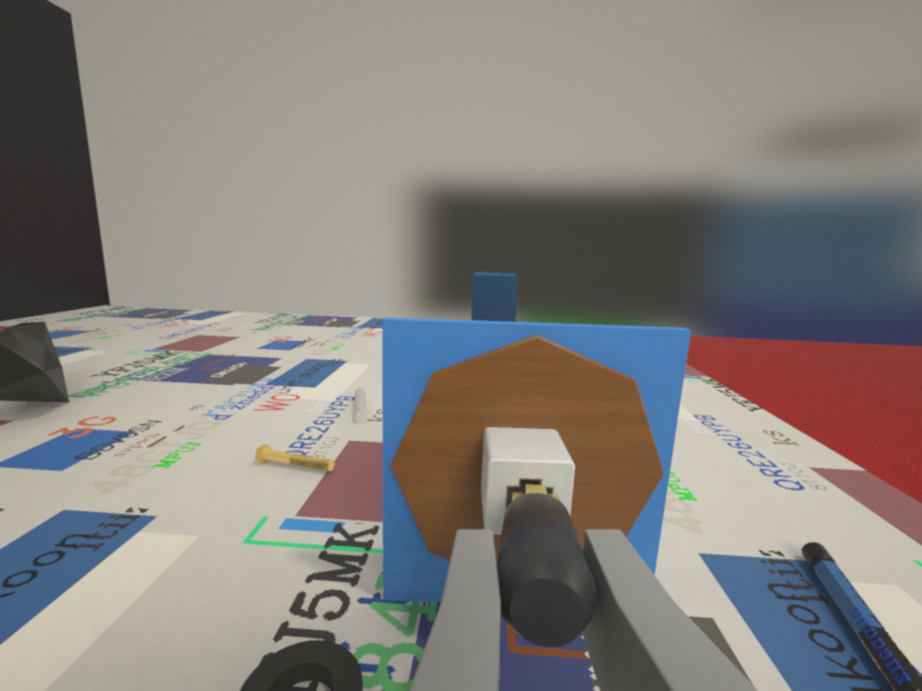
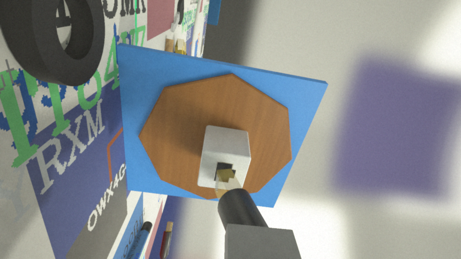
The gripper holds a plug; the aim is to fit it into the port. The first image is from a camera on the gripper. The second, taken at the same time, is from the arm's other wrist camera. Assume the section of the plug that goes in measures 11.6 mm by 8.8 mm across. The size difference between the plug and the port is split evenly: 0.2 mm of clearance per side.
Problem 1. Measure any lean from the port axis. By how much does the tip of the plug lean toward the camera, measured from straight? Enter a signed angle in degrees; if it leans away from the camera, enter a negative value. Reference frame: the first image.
-19°
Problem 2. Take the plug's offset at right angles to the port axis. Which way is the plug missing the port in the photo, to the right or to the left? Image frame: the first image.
It's missing it to the right.
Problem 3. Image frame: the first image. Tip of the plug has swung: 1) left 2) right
2
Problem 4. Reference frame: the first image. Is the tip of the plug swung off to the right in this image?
Yes.
